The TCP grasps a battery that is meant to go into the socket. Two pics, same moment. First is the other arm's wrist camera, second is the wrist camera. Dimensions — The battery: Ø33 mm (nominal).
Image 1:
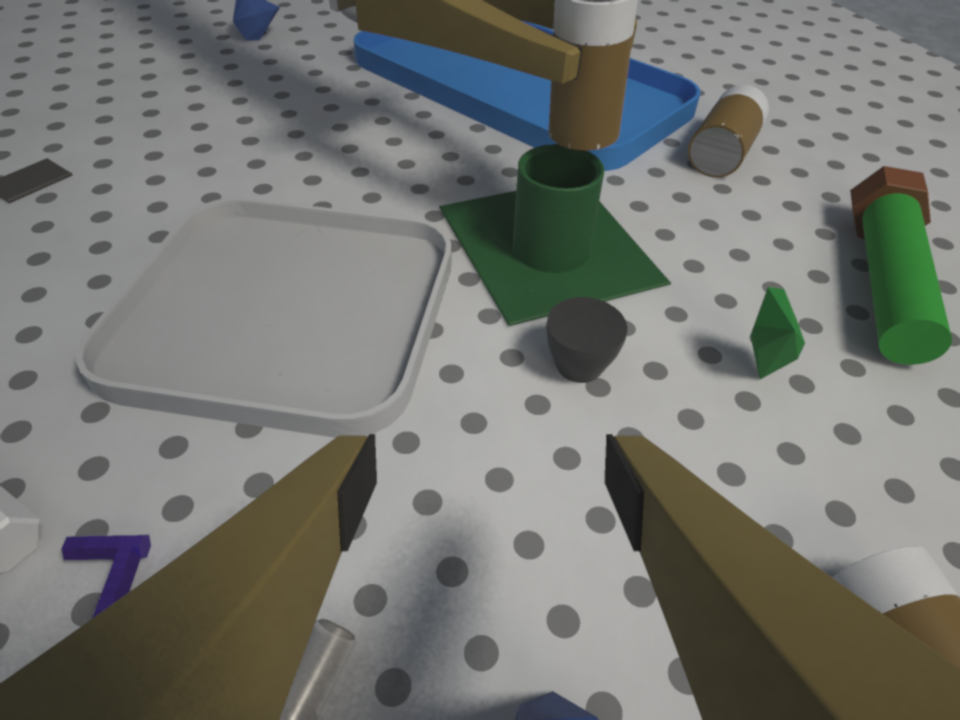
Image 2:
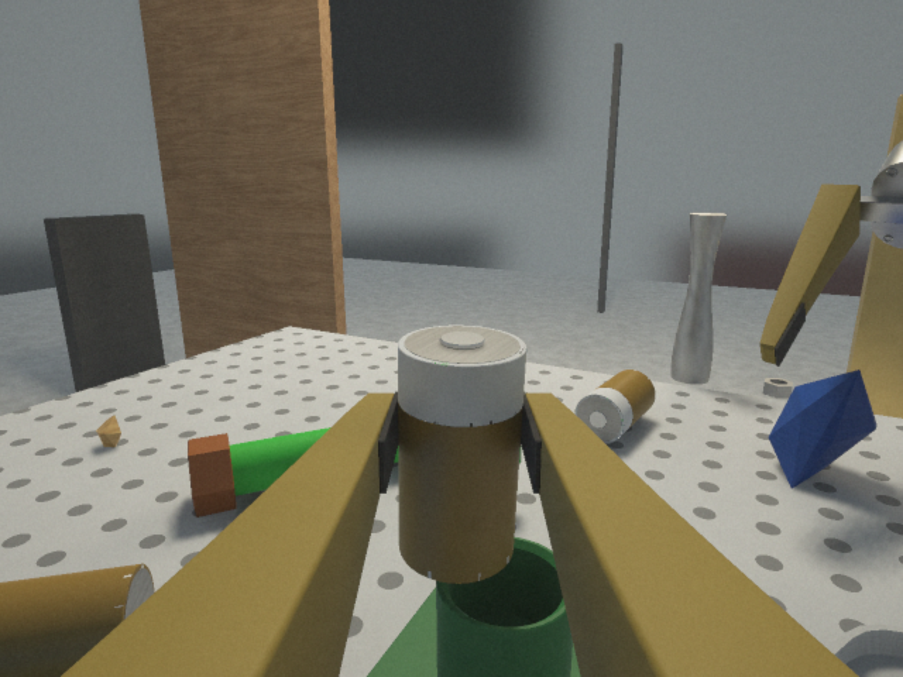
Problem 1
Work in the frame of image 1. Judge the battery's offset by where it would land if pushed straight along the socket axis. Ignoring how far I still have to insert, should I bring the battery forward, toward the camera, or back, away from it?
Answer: I should bring it forward.

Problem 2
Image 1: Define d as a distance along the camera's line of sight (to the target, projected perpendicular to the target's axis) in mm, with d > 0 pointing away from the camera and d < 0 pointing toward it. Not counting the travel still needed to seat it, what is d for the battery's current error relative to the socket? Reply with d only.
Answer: 11.8

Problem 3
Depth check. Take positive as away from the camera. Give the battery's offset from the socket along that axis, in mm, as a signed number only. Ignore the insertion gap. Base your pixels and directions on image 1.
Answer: +11.8

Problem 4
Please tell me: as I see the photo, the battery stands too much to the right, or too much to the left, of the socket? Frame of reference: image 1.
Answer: Too much to the right

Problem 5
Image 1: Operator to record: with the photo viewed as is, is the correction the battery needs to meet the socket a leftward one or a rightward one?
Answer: Leftward

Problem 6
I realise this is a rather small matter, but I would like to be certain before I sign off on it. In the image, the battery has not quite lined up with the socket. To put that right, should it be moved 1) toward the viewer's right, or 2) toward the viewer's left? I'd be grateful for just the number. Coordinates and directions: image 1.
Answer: 2

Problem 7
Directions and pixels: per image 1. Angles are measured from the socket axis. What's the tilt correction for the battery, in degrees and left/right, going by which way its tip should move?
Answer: 3° left

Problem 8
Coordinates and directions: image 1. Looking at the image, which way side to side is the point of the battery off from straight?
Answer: Right

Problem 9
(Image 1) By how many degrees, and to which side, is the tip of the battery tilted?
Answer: 3° to the right
